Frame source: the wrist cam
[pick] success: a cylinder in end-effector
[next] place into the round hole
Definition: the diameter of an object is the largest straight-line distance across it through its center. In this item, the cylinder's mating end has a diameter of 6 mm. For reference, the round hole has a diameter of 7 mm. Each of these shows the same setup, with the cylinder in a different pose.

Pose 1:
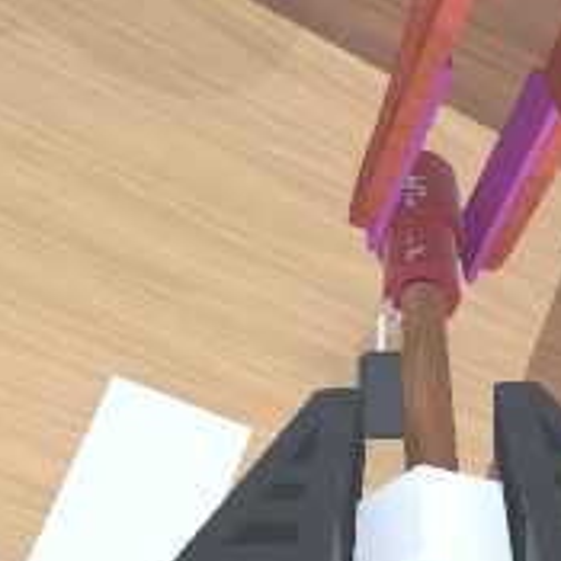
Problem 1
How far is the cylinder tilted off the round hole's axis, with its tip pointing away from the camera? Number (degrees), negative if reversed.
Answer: -1

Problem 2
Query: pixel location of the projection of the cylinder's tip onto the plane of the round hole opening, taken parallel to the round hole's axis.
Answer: (421, 281)

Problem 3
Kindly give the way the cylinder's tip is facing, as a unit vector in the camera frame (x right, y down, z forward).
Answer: [-0.02, -0.61, 0.80]

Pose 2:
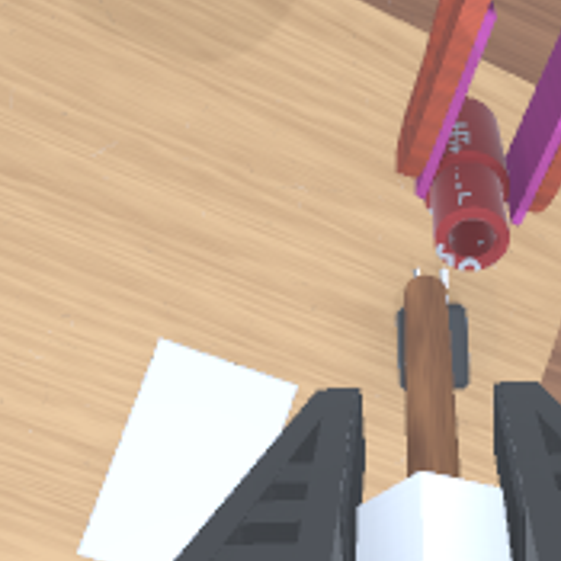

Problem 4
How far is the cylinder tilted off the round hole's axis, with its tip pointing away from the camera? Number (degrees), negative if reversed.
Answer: -1

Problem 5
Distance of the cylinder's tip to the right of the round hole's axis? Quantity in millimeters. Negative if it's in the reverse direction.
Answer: -7.4

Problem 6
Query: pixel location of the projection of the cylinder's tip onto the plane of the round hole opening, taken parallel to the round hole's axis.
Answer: (423, 242)

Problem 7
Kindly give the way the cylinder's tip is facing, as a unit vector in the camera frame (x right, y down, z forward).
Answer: [-0.01, -0.64, 0.77]

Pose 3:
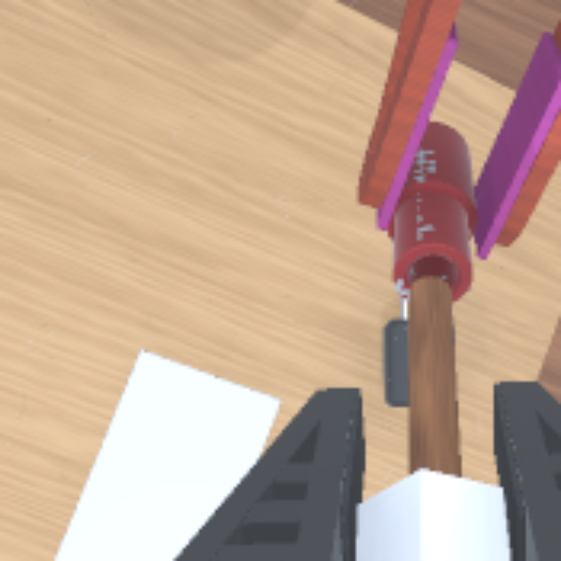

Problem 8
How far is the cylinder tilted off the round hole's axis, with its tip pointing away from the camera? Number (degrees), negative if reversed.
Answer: 0

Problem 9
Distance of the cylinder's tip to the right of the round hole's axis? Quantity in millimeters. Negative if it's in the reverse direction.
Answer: -0.4

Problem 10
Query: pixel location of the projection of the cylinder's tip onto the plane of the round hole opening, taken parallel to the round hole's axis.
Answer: (429, 278)

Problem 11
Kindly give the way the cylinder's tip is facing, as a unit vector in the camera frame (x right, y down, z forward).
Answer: [0.00, -0.63, 0.78]

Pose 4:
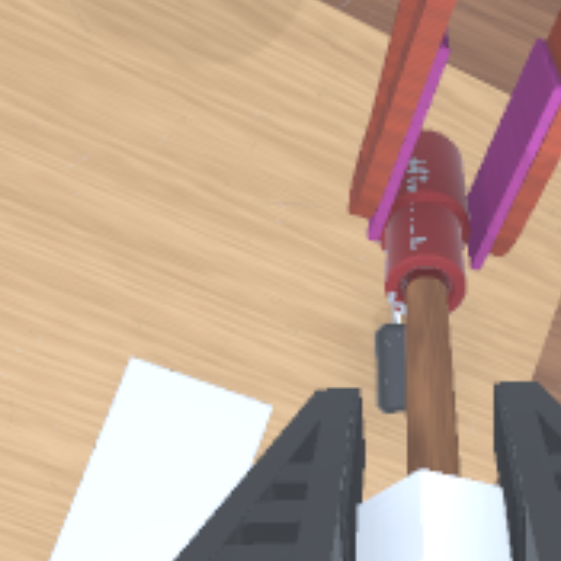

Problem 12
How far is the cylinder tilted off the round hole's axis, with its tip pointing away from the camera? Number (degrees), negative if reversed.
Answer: 0

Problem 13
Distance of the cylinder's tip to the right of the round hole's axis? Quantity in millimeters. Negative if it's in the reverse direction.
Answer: 0.0

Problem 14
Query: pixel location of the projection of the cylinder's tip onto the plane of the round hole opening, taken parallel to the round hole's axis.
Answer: (425, 289)

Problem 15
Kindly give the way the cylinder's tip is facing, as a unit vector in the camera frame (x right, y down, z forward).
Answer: [-0.01, -0.63, 0.78]
